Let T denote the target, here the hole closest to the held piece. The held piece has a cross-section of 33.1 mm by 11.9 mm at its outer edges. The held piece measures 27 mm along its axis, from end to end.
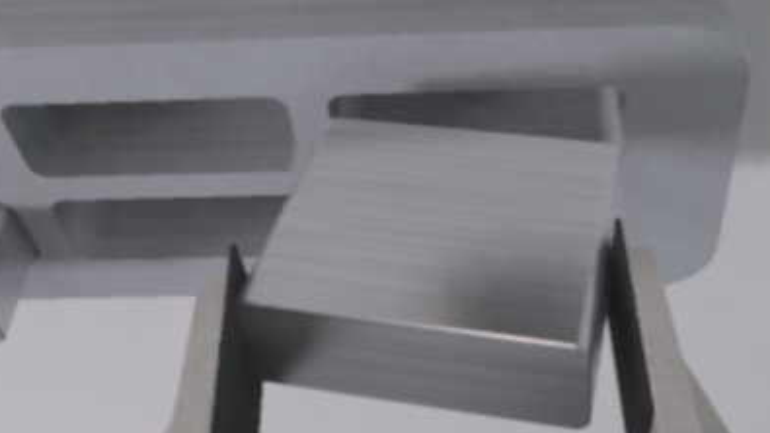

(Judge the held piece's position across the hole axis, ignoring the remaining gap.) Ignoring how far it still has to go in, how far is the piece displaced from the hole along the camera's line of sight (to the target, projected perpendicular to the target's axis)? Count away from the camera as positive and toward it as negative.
-4.1 mm

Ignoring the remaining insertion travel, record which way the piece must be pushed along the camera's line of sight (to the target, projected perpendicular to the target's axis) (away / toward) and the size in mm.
Away, 4.1 mm

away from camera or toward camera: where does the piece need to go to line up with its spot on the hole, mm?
away from camera, 4.1 mm

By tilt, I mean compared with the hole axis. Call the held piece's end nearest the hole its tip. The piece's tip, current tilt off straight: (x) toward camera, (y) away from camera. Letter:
y

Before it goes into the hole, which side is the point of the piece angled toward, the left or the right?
It's angled toward the right.

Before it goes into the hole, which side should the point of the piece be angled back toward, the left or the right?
It should be angled back toward the left.
